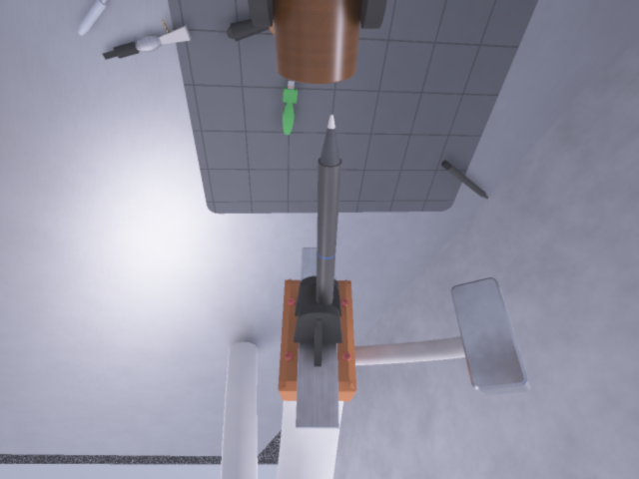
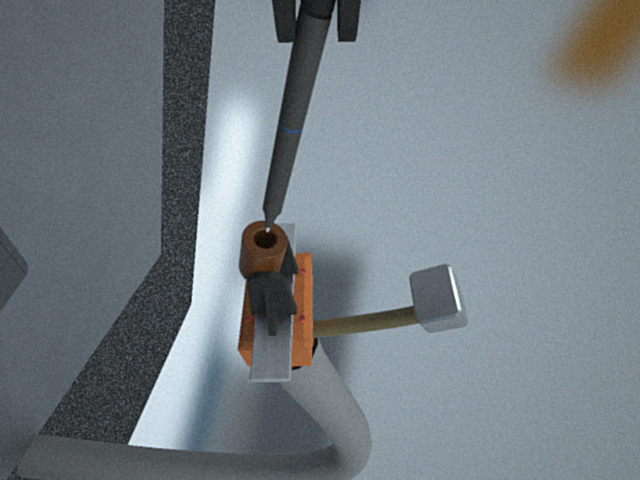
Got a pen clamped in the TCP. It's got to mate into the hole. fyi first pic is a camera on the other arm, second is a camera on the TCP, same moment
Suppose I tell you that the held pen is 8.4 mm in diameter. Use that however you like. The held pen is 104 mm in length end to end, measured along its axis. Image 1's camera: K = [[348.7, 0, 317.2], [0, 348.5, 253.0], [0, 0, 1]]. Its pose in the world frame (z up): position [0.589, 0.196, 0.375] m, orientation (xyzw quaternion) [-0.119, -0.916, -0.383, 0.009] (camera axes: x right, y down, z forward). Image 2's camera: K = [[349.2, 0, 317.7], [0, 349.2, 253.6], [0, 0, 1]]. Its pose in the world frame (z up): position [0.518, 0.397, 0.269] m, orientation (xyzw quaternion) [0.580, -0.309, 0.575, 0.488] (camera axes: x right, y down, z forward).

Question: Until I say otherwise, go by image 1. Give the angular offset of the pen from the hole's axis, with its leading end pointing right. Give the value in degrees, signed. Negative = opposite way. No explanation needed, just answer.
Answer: 0

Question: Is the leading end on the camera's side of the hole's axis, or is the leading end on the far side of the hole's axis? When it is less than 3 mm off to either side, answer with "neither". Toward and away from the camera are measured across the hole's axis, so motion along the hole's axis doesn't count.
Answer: neither
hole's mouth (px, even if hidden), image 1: (316, 70)
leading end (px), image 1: (331, 114)
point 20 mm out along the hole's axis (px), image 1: (315, 135)
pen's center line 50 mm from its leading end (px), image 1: (327, 233)
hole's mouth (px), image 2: (265, 238)
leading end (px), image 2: (267, 231)
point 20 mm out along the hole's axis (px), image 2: (270, 213)
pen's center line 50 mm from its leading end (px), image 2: (285, 147)
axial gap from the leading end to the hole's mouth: 13.0 mm
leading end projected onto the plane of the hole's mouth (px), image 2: (263, 246)
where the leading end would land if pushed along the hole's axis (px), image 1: (333, 70)

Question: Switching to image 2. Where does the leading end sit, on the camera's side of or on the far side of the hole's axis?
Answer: camera's side

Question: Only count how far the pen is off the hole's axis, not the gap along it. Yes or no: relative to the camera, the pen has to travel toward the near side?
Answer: No
